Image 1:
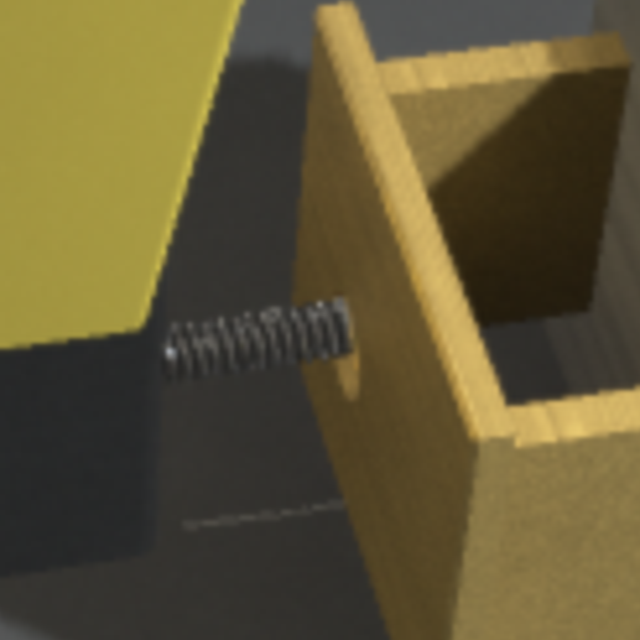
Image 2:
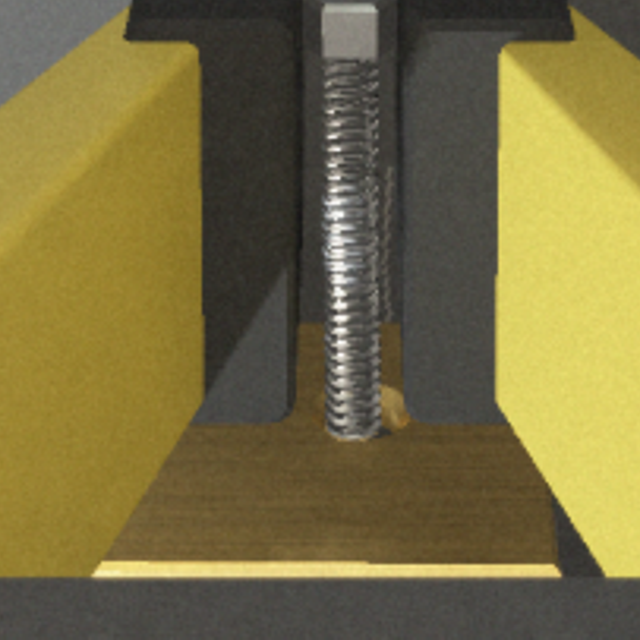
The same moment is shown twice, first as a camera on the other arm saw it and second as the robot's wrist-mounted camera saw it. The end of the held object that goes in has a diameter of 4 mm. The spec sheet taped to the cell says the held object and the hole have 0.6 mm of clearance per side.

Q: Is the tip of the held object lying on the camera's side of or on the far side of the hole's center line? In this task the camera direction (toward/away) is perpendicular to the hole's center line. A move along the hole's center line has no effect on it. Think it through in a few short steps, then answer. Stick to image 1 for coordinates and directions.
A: Image 1: leading end at [347, 326], hole at [345, 346]
Image 2: leading end at [353, 427], hole at [361, 410]
Let g be the gap along the axis, d the offset away from image 1's camera, and s the offset downward in image 1
s ≈ -1.2 mm
In image 1 it looks -0.3 mm out along the axis: 0.98 g + 0.22 d = -0.3
In image 2 it looks -0.6 mm across the axis (right is positive): 0.67 d - 0.74 s = -0.6
Solving: g = 0.2 mm, d = -2.2 mm
So: Camera's side
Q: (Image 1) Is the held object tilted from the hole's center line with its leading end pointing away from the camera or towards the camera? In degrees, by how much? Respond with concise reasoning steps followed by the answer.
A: Leading end at [347, 326]
10 mm back along its center line: [192, 351]
If it were straight, that would be at [191, 348]
The difference has a component of 0.3 px away from the camera
At about 2.82 px/mm, that's 0.3 / 2.82 = 0.1 mm
Its back end leans asin(0.1 / 10) = 1° that way, so its leading end points towards the camera
So: Towards, 1°
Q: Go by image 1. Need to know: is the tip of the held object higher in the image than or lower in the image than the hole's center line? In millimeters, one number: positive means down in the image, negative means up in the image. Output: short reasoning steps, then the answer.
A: Leading end at [347, 326], hole at [345, 346]
Gap along the axis ≈ 0.2 mm
Pushed straight in, it lands at [350, 325]
Its miss has a component of 19.6 px up in the image
Scale that way ≈ 15.83 px/mm
Offset = 19.6 / 15.83 = 1.2 mm
So: -1.2
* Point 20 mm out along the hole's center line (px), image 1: [35, 390]
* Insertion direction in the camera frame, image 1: [0.97, -0.14, 0.20]
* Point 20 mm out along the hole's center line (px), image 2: [361, 144]
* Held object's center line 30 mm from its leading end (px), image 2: [349, 13]
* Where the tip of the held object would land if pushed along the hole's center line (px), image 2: [353, 430]
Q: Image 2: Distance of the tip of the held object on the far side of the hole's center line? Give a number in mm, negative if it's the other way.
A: -2.5
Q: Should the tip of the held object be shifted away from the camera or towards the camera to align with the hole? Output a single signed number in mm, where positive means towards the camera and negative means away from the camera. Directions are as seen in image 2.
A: -2.5
